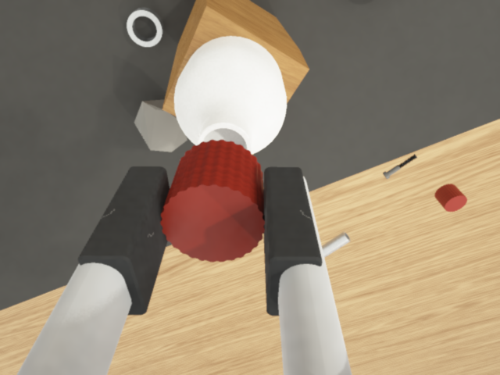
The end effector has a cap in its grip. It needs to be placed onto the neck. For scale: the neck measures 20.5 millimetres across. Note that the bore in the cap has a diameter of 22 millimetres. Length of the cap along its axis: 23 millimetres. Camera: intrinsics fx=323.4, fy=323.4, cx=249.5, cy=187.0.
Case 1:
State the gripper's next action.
It's lined up and straight, so push it straight on.
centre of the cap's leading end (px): (220, 177)
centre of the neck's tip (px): (224, 149)
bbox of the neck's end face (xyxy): [197, 124, 250, 171]
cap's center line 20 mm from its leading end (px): (214, 219)
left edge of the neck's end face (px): (197, 144)
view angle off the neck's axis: 29.4 degrees
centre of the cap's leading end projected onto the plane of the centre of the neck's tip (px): (224, 148)
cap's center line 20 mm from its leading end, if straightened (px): (214, 219)
